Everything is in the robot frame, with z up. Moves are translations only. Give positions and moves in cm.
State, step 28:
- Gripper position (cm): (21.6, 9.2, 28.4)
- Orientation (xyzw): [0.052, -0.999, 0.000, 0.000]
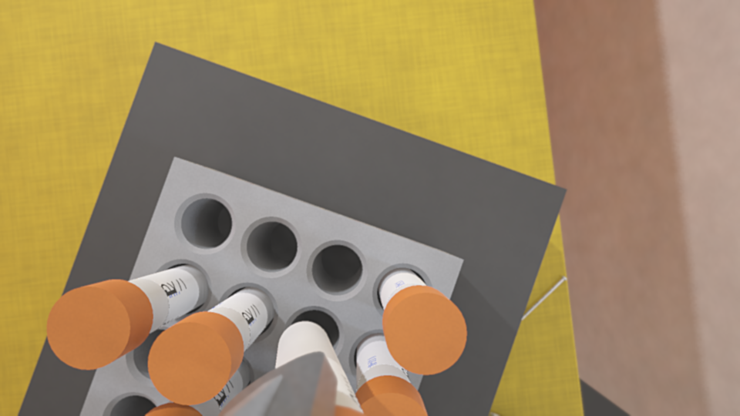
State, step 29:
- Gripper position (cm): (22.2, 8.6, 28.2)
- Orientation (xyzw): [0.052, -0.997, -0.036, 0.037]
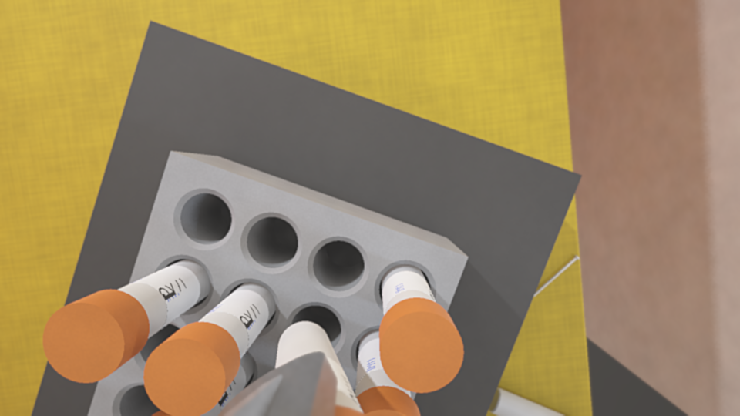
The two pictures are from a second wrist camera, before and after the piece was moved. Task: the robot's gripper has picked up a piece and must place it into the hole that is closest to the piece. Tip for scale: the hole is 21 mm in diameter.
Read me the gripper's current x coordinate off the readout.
22.2

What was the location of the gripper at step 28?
(21.6, 9.2, 28.4)

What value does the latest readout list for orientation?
[0.052, -0.997, -0.036, 0.037]
